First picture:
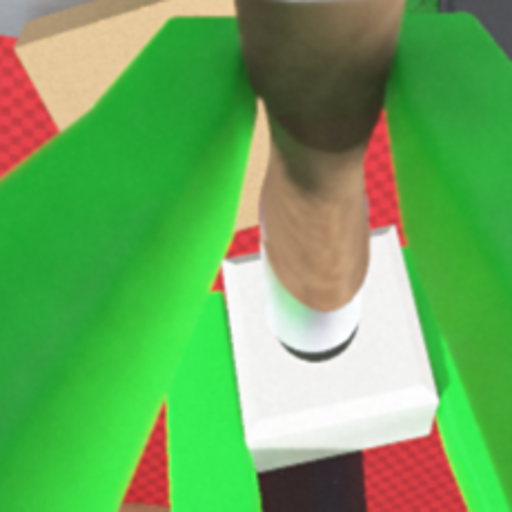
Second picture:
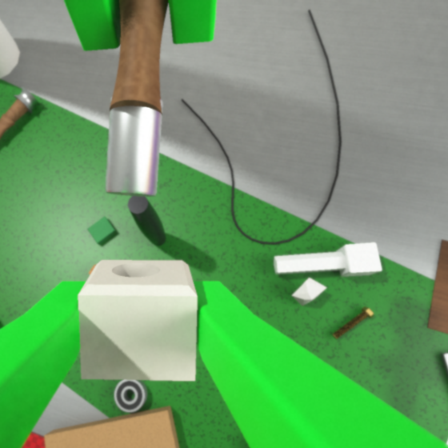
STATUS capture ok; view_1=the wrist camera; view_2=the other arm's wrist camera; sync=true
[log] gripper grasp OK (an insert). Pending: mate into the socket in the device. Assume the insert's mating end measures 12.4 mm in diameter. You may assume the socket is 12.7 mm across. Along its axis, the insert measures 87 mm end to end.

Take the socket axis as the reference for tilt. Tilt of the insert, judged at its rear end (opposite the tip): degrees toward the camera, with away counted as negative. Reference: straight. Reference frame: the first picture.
-9.2°
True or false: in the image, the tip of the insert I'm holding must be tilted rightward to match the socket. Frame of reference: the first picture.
True
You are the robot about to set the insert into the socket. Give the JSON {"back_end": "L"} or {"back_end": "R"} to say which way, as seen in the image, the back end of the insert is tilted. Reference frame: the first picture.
{"back_end": "R"}
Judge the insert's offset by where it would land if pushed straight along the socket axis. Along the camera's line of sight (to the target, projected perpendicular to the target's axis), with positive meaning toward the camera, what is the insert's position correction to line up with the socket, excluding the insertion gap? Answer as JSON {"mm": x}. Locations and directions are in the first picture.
{"mm": -4.6}
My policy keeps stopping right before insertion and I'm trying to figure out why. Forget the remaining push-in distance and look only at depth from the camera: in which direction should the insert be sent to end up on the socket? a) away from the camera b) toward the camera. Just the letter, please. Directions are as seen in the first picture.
a
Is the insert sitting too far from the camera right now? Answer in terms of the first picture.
No
